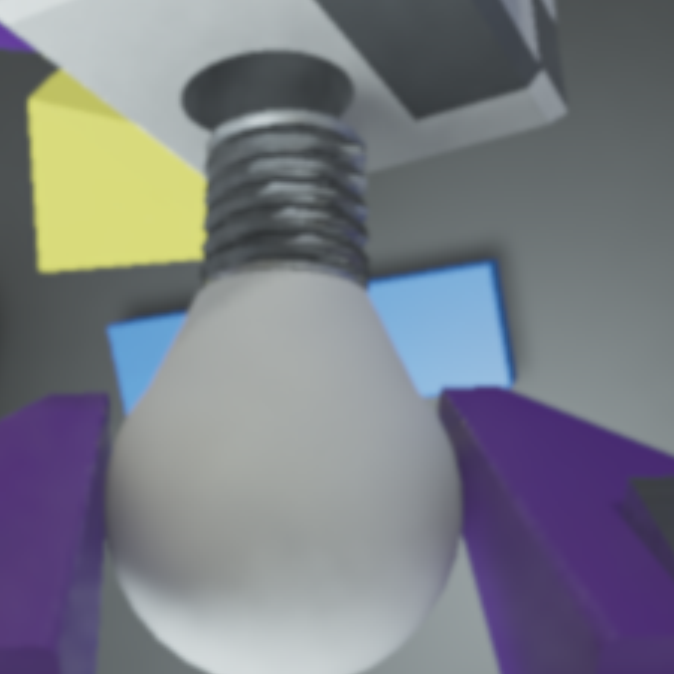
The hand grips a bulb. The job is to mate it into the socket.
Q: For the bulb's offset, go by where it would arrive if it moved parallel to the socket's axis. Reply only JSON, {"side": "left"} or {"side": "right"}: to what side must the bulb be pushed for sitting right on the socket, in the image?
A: {"side": "left"}
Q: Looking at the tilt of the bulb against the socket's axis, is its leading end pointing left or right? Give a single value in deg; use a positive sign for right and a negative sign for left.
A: +3
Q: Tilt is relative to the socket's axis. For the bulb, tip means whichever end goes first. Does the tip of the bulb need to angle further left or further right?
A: Further left
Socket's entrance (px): (267, 98)
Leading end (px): (285, 147)
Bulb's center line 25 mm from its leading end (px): (282, 380)
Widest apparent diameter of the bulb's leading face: 150 px
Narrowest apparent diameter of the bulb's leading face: 71 px
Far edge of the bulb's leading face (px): (286, 180)
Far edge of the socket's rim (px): (269, 140)
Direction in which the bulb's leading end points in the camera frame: [0.04, -0.95, 0.30]
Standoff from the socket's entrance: 6 mm
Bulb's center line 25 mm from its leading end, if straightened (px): (296, 379)
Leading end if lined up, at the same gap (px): (269, 146)
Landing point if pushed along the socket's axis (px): (283, 99)
